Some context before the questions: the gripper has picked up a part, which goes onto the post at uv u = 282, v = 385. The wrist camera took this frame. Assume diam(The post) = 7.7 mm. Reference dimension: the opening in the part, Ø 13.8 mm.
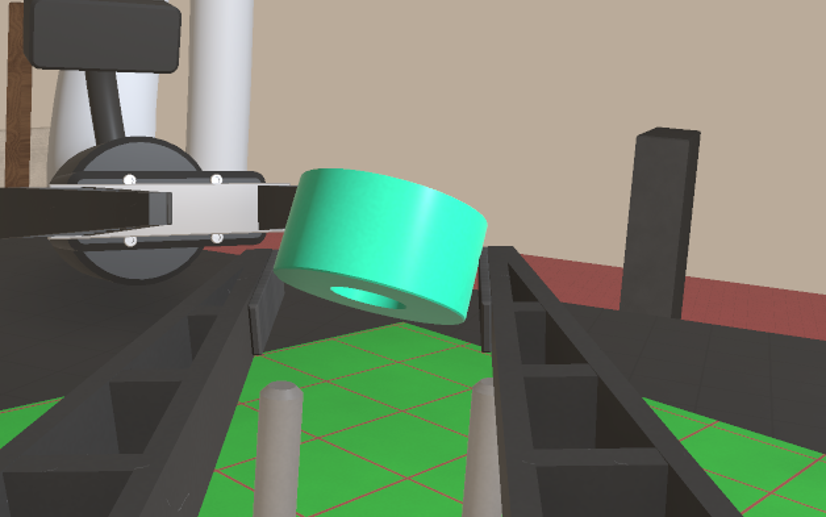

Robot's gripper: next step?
Swing the part's back end 11.8° left and 22.1° closer to the camera, pivoting on its leading end. Move the part 14.2 mm left and 4.5 mm farther from the camera. Then push it straight on.
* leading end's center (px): [368, 298]
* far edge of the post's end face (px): [282, 380]
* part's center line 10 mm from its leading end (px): [383, 243]
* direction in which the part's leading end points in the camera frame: [-0.23, 0.93, -0.28]
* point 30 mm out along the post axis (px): [291, 219]
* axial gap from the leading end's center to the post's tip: 17.8 mm
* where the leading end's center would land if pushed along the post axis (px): [361, 396]
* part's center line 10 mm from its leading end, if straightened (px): [372, 241]
